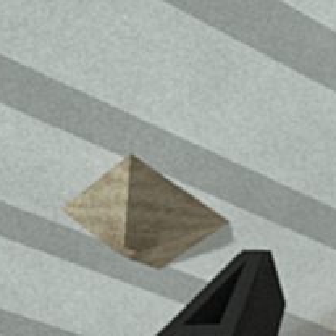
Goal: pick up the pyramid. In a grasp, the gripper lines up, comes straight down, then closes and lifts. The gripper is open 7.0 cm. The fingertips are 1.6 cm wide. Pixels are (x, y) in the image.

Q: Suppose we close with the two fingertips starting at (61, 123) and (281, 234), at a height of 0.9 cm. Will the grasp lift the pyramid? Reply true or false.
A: false
